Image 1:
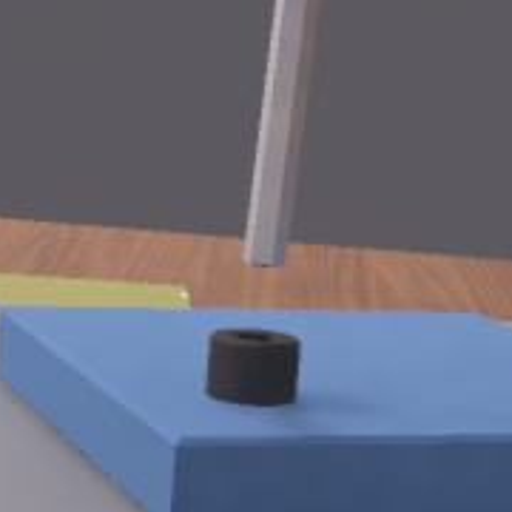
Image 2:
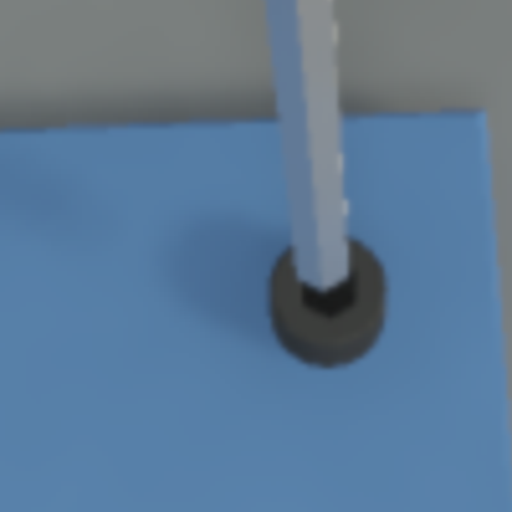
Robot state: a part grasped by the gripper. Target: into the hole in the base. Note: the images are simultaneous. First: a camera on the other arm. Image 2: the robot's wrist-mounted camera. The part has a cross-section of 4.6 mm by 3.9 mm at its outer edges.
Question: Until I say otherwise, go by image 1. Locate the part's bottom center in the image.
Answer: [264, 264]
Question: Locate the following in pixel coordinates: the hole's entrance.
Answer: [255, 336]
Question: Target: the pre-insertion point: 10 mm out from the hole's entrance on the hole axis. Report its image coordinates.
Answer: [263, 242]
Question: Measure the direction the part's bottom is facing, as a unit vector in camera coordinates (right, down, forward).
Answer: [-0.13, 0.98, 0.17]
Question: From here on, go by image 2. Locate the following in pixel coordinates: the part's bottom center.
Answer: [322, 264]
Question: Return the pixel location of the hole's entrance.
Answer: [328, 287]
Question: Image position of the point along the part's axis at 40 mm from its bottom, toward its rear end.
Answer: [301, 30]
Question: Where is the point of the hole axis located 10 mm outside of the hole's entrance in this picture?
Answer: [329, 245]
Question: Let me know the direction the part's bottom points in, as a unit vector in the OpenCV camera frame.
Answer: [0.05, 0.39, 0.92]
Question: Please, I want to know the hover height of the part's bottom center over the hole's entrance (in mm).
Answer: 7.6 mm
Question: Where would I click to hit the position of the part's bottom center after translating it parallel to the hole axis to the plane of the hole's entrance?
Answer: [321, 296]
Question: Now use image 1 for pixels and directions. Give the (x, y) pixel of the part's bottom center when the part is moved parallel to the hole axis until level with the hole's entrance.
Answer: [258, 334]
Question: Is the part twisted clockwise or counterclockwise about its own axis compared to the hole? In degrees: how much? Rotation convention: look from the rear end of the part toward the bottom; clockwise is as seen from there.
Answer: Clockwise, 2 deg
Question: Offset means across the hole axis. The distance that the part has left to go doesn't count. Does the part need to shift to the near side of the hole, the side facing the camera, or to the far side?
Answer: near
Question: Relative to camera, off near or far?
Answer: Far
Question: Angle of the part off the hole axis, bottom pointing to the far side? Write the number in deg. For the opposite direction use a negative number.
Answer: 1
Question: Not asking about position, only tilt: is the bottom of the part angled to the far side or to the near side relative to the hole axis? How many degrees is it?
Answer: Far side, 1 deg
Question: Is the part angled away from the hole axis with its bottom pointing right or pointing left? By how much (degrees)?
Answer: Left, 3 deg
